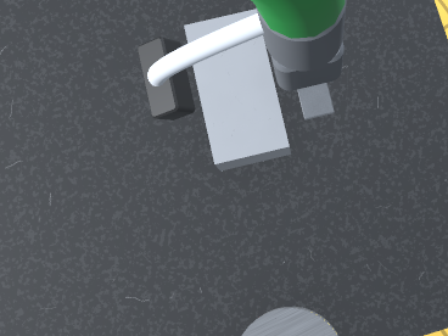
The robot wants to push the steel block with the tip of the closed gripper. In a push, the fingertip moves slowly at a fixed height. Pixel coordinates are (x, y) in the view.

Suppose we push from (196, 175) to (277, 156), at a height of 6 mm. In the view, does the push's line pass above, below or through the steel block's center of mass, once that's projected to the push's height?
Below it

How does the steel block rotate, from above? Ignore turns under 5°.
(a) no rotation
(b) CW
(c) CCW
c
